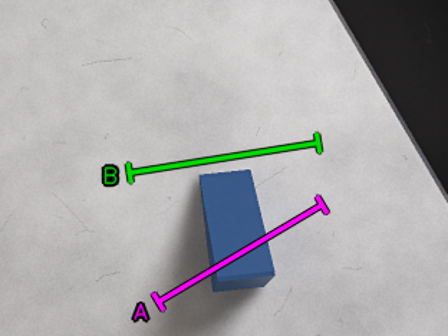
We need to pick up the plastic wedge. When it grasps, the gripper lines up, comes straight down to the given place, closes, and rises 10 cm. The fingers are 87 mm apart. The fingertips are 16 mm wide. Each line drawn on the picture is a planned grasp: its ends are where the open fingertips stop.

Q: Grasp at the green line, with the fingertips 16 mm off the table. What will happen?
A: The fingers miss it, and close on air.
